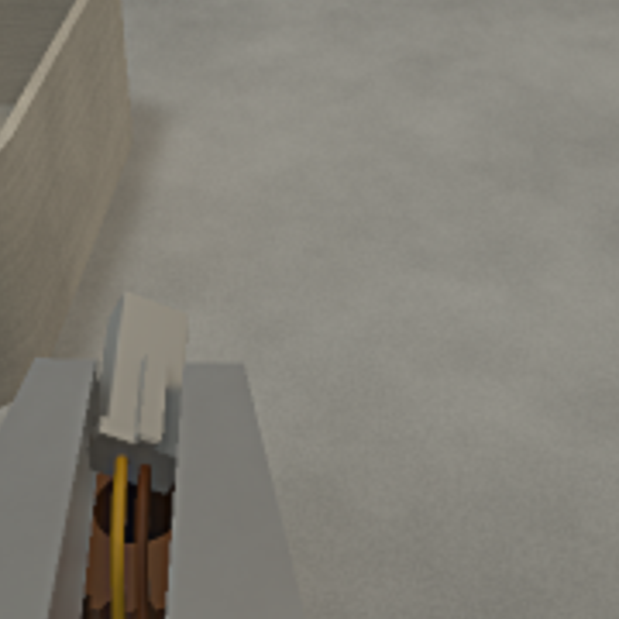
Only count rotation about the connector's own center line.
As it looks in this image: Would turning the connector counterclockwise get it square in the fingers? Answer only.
yes

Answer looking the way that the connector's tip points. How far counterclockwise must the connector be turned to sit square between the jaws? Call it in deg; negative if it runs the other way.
25

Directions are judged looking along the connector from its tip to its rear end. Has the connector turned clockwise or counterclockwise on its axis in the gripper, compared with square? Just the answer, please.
counterclockwise

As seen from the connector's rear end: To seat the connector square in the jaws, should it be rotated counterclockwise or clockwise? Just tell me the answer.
counterclockwise
